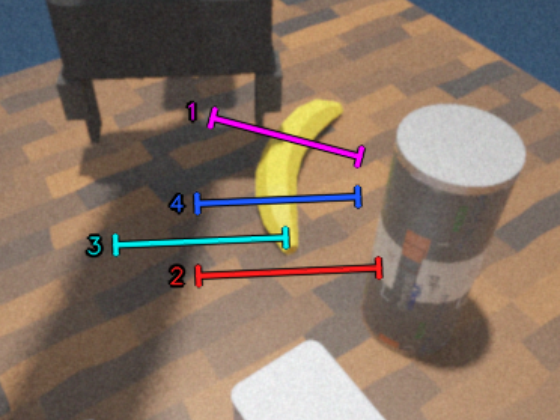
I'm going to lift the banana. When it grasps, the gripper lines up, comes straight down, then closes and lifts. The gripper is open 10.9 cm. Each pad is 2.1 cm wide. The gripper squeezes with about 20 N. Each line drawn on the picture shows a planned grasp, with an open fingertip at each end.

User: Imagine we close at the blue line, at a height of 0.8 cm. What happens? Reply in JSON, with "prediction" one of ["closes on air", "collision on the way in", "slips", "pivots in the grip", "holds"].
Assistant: {"prediction": "holds"}
